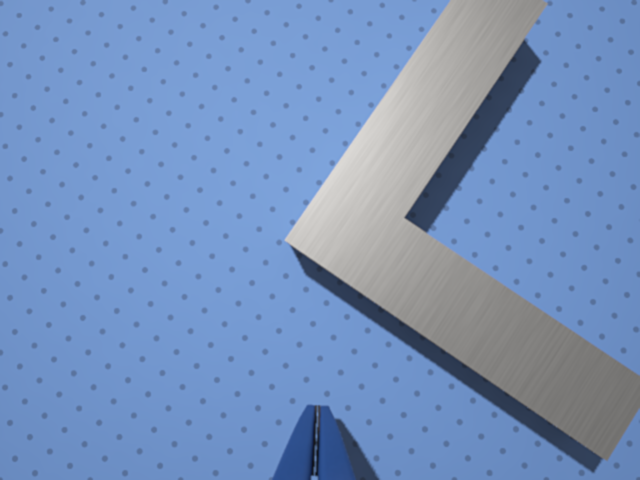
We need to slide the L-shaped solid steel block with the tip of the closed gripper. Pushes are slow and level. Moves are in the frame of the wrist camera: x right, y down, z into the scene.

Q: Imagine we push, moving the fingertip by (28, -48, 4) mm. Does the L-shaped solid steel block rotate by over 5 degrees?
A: No
